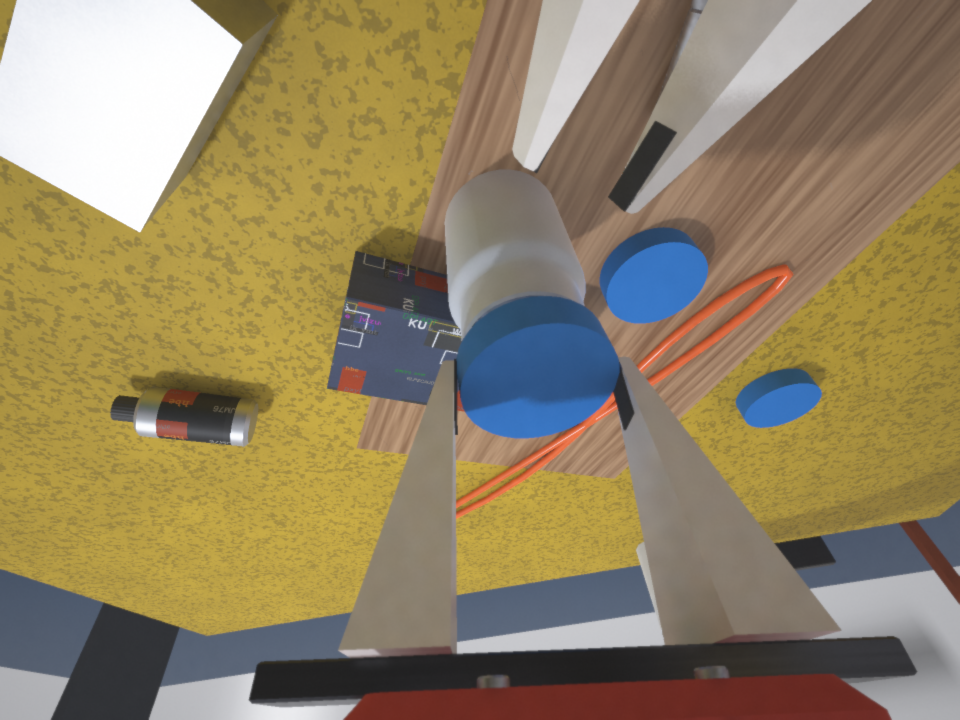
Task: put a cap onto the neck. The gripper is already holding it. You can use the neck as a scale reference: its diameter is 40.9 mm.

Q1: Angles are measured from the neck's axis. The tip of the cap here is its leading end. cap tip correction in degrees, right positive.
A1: 4
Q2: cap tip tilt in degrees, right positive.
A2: -4
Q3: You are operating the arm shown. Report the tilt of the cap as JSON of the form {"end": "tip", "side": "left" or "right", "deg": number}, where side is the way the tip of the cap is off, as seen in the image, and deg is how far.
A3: {"end": "tip", "side": "left", "deg": 4}
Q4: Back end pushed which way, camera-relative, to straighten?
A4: Away from the camera.
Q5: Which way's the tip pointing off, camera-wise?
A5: Away from the camera.
